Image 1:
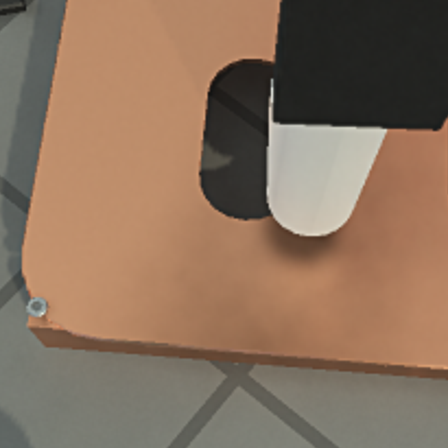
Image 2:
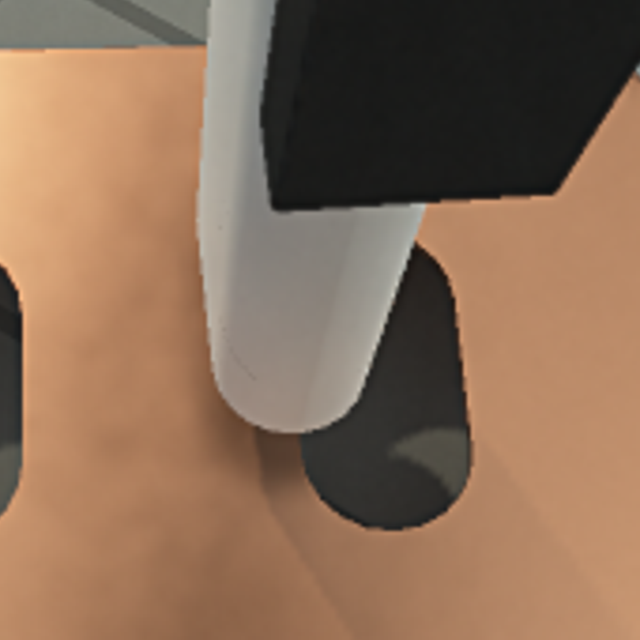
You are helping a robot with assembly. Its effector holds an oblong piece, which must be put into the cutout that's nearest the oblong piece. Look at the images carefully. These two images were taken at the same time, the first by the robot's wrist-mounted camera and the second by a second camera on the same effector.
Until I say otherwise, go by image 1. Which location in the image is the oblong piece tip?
(311, 151)
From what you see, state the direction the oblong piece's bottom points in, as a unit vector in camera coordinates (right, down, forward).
[-0.03, 0.28, 0.96]
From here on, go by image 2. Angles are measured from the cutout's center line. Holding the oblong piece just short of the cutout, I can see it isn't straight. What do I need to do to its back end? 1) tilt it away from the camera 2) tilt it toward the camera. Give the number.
2
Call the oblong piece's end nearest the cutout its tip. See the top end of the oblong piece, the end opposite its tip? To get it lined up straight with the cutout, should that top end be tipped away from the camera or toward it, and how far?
Toward the camera, 2.2 degrees.
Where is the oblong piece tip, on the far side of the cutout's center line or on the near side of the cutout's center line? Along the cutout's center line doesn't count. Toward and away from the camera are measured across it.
Far side
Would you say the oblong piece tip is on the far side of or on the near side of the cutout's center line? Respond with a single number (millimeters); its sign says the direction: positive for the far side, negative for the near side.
3
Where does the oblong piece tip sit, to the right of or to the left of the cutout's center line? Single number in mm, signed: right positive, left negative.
-14
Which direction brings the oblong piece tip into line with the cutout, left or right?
Right
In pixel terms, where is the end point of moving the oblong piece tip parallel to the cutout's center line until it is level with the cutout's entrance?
(272, 322)
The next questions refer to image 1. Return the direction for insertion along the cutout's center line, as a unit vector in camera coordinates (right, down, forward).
[-0.04, 0.32, 0.95]
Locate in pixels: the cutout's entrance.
(250, 136)
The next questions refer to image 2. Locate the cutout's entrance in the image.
(379, 374)
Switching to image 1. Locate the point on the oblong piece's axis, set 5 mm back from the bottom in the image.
(314, 140)
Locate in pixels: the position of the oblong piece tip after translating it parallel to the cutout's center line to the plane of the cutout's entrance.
(306, 171)
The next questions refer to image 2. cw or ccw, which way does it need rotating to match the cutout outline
cw
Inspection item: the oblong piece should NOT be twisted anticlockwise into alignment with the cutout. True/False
True
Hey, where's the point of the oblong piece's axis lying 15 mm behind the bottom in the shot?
(292, 219)
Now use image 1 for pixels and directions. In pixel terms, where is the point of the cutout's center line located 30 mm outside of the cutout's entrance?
(257, 52)
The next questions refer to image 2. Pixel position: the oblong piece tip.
(279, 288)
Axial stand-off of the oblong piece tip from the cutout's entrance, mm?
9 mm
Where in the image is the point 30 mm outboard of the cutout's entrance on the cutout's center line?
(428, 256)
